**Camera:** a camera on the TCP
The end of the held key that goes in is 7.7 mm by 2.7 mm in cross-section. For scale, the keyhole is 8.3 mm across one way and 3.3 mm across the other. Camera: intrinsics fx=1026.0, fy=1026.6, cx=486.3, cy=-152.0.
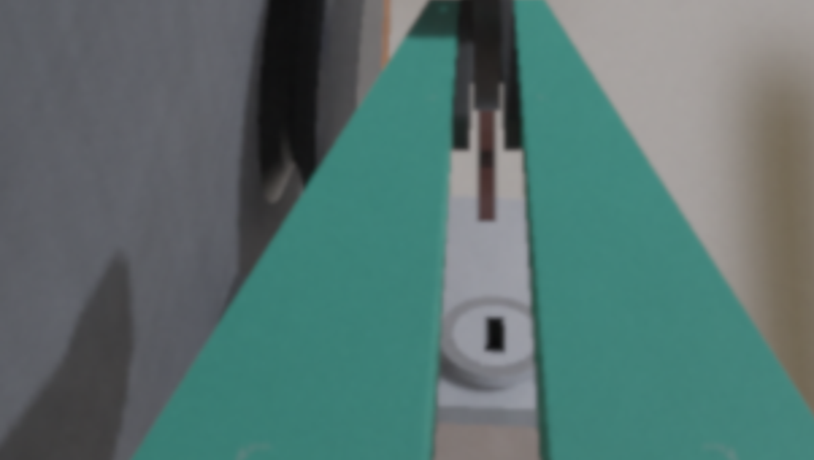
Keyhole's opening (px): [495, 334]
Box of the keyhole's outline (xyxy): [484, 316, 505, 353]
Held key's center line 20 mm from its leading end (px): [486, 100]
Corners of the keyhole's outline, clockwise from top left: [484, 316], [504, 317], [505, 353], [484, 352]
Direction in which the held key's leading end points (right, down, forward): [0.00, 0.97, 0.24]
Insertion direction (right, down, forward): [-0.05, 0.97, 0.25]
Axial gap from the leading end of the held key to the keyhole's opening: 23 mm
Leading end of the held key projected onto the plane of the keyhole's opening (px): [480, 341]
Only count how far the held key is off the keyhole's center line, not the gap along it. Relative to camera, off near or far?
Near
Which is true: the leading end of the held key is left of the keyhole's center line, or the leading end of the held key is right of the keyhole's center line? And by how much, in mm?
Left, 2 mm
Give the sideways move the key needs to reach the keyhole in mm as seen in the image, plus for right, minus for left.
+2 mm
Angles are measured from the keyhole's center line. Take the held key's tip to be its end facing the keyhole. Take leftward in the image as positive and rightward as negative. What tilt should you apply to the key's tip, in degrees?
3°
